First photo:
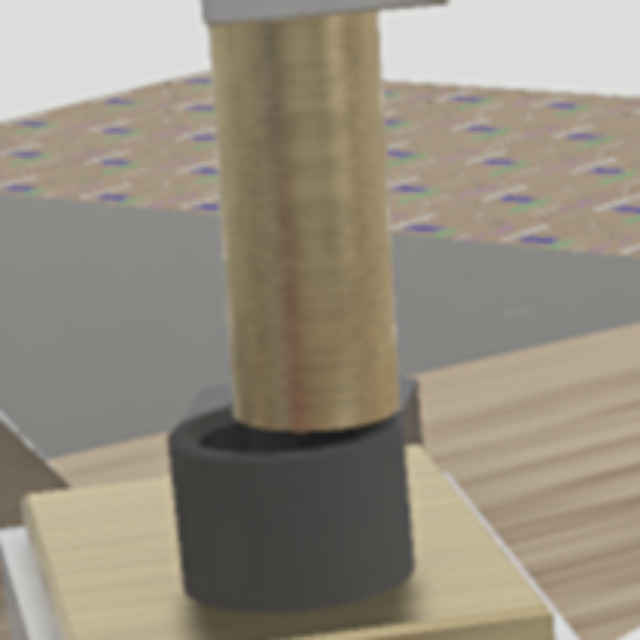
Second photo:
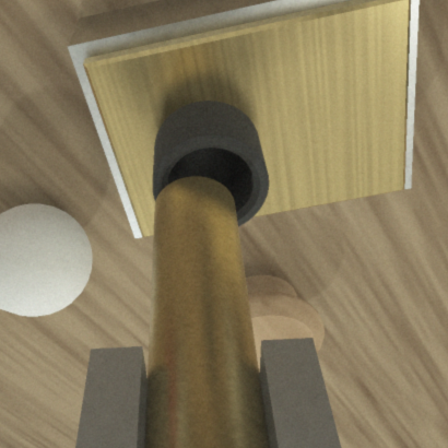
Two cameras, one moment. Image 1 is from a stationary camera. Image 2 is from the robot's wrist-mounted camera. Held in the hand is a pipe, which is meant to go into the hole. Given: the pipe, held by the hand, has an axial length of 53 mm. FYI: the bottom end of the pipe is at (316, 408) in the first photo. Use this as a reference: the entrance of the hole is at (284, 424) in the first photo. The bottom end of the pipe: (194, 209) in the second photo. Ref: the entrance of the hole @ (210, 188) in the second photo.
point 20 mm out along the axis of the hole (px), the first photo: (263, 201)
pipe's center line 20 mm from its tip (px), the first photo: (303, 181)
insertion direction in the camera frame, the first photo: [0.08, 0.94, 0.34]
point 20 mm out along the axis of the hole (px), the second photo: (217, 262)
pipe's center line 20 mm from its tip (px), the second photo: (198, 290)
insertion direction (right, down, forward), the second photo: [-0.03, -0.61, 0.79]
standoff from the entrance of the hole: 2.0 mm
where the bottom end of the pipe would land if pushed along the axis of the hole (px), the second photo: (194, 203)
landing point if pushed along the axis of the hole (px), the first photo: (318, 430)

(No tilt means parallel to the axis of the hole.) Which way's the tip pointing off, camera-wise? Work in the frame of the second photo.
Toward the camera.

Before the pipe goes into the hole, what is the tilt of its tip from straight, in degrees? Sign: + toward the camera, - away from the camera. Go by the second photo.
+1.8°

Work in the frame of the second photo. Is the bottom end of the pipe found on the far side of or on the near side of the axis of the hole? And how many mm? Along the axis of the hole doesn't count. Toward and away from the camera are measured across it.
far side, 2.9 mm

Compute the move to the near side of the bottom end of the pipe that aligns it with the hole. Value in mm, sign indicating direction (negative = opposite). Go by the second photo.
2.9

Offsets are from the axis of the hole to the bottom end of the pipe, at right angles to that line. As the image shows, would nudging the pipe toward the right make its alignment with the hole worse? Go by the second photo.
No

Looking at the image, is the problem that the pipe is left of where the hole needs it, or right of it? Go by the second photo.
It's left of it.

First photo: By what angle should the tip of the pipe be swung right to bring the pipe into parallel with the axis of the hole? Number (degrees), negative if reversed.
1.8

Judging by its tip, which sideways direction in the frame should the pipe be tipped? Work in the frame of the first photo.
Right
